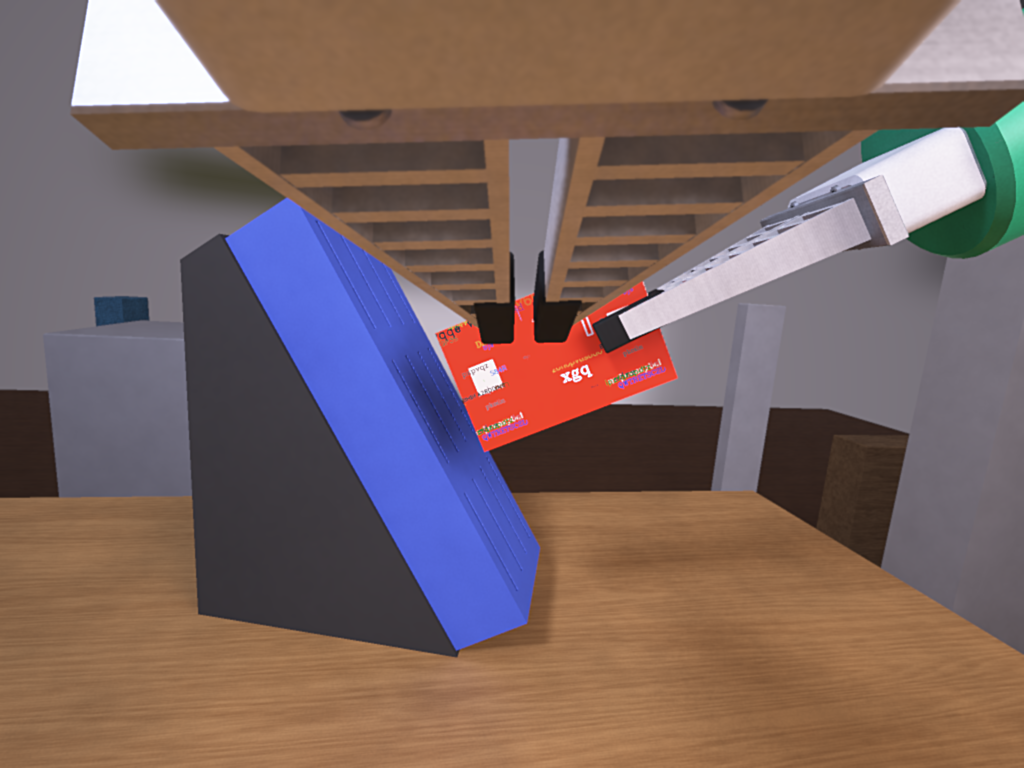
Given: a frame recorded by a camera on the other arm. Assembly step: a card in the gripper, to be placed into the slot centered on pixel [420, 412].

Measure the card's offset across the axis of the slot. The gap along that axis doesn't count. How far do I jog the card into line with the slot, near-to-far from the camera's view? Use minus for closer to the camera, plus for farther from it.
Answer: +22.0 mm

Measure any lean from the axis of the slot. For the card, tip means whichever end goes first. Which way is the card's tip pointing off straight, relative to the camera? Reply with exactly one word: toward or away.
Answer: toward

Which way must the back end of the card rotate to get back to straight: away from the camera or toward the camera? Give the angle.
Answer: Toward the camera, 7.2°

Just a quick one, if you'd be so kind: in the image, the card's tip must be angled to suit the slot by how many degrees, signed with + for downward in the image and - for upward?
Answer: +5.5°
